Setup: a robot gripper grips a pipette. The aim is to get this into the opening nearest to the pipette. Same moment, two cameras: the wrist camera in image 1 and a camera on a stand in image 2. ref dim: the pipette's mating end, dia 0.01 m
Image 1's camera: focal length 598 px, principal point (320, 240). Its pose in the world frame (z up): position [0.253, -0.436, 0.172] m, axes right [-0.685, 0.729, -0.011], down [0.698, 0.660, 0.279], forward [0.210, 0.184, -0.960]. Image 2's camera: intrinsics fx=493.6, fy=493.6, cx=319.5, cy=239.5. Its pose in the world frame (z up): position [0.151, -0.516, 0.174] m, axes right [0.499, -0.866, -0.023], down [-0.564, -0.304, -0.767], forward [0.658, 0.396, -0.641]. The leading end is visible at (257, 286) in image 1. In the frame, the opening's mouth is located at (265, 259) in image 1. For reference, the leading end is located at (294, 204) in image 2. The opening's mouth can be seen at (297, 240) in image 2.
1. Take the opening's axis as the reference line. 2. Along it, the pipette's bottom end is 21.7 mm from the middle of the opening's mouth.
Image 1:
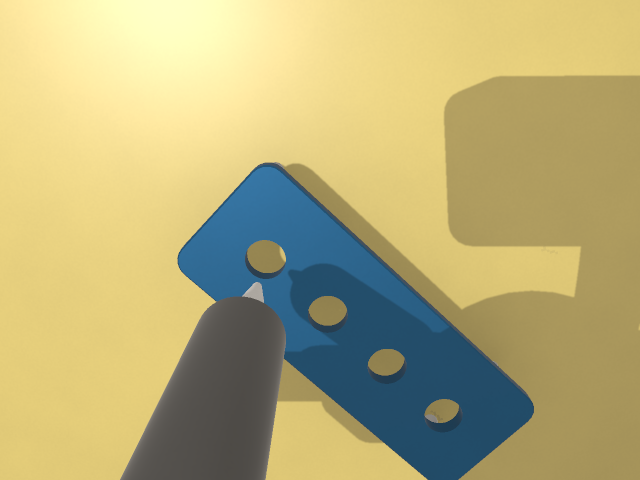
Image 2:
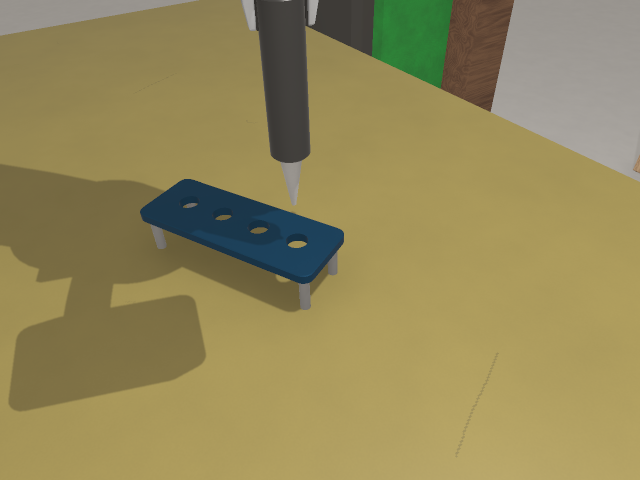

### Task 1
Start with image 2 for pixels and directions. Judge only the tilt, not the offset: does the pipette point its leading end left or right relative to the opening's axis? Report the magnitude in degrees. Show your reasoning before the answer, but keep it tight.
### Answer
Leading end at (294, 204)
50 mm back along its center line: (286, 95)
If it were straight, that would be at (286, 96)
The difference has a component of 0.2 px right
At about 2.66 px/mm, that's 0.2 / 2.66 = 0.1 mm
Its rear end leans asin(0.1 / 50) = 0° that way
Final answer: 0°
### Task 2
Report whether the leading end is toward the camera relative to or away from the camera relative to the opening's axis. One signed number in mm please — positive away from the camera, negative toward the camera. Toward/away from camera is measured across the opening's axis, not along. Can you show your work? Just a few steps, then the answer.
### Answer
Image 2: leading end at (294, 204), opening at (297, 240)
Image 1: leading end at (257, 286), opening at (265, 259)
Let g be the gap along the axis, d the offset away from image 2's camera, and s the offset to the right in image 2
s ≈ -0.2 mm
In image 2 it looks 16.1 mm out along the axis: 0.77 g + 0.64 d = 16.1
In image 1 it looks 6.2 mm out along the axis: 0.33 g + 0.93 d + 0.15 s = 6.2
Solving: g = 21.8 mm, d = -1.0 mm
Final answer: -1.0
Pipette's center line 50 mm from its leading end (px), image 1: (217, 413)
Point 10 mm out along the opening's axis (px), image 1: (261, 272)
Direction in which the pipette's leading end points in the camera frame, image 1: [0.01, -0.29, 0.96]
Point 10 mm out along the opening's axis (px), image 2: (295, 223)
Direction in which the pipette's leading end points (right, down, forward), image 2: [0.02, 0.77, 0.63]
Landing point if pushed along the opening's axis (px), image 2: (296, 241)
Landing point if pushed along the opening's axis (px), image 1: (266, 256)
